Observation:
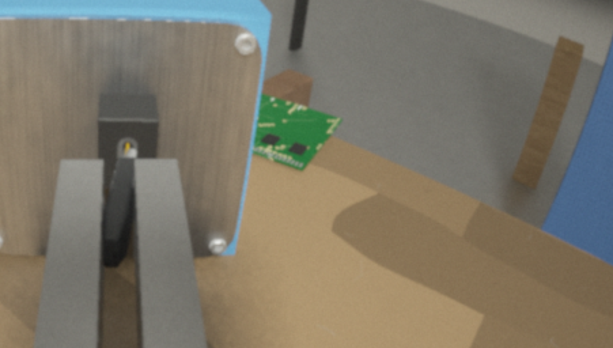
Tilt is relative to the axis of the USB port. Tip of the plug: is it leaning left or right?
Right.

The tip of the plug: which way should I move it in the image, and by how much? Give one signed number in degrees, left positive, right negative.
8°

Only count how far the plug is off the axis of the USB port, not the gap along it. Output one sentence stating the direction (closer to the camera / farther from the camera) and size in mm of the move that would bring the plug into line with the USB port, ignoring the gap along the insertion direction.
Move it 3.0 mm farther from the camera.

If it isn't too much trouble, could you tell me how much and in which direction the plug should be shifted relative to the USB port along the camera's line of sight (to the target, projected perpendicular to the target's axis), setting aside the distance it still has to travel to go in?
3.0 mm away from the camera

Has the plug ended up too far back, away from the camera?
No

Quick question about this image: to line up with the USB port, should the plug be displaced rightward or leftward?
It should be displaced leftward.
